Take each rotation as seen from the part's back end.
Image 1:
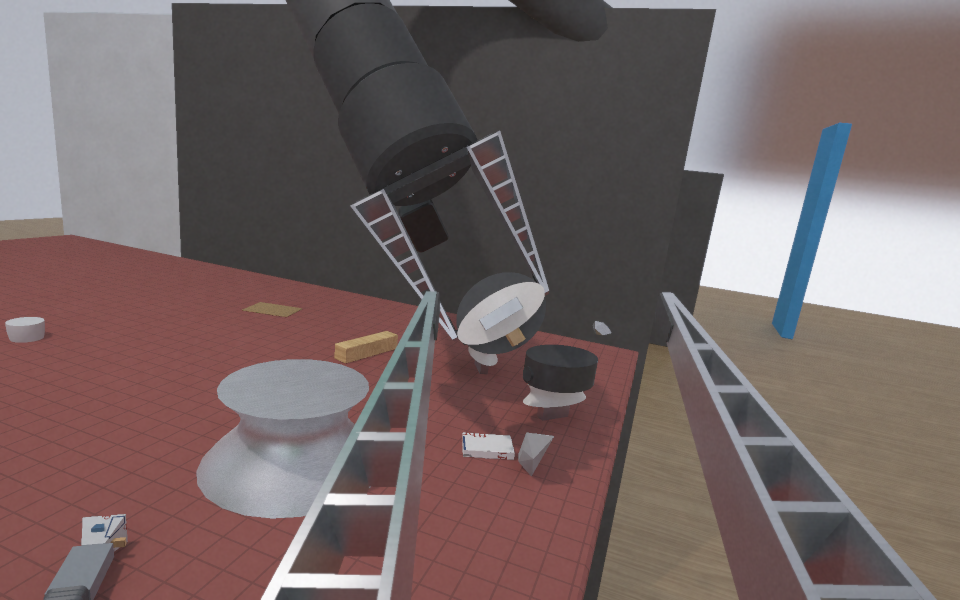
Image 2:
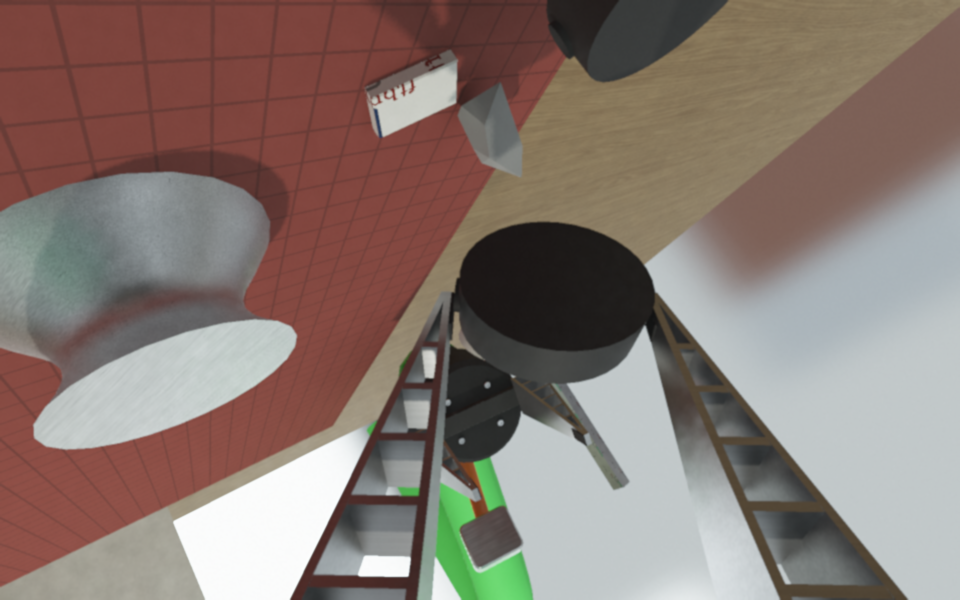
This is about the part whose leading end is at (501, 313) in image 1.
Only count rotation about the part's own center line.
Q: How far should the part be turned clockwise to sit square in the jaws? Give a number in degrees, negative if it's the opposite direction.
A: -5
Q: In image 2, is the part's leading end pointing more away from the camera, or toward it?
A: Away
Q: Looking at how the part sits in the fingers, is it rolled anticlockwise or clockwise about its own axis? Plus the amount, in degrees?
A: Clockwise, 5 degrees
